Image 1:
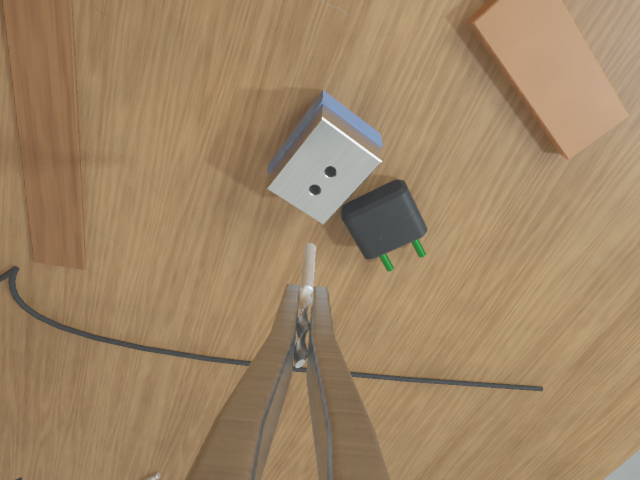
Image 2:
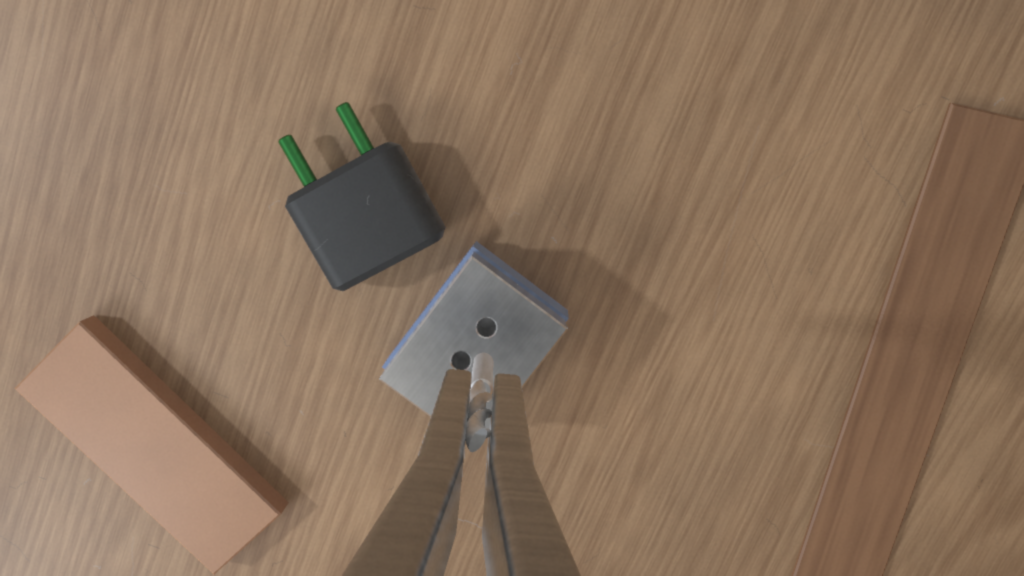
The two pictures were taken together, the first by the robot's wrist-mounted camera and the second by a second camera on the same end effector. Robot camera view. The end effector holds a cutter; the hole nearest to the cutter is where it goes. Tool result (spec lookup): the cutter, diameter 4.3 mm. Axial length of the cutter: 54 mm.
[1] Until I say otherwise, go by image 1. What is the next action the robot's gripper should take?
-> It's lined up and straight, so push it straight in.
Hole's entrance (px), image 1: [314, 190]
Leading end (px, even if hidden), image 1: [310, 246]
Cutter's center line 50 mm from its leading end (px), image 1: [301, 351]
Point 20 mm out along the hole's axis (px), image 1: [312, 214]
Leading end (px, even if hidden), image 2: [483, 361]
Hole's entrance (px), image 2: [486, 327]
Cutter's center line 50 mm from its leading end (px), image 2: [478, 431]
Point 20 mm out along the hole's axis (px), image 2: [485, 341]
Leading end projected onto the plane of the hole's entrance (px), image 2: [486, 327]
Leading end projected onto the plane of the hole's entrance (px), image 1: [314, 190]
